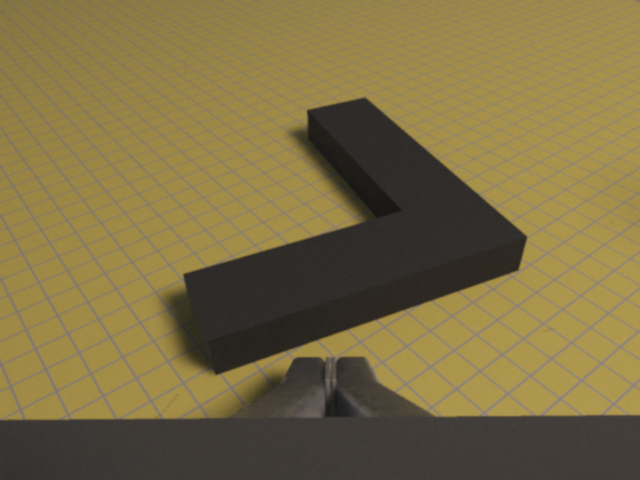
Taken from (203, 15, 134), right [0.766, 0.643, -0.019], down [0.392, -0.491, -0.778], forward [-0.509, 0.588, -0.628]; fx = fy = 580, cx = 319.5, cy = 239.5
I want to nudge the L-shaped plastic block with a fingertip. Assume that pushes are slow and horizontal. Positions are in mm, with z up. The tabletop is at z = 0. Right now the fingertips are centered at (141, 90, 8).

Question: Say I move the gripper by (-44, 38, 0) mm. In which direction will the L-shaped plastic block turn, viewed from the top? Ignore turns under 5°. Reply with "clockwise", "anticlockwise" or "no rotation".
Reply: clockwise

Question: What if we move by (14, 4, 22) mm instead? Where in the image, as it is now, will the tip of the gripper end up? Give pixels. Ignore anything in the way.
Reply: (386, 338)

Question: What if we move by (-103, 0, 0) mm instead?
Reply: (107, 229)

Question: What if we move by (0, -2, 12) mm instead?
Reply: (326, 350)
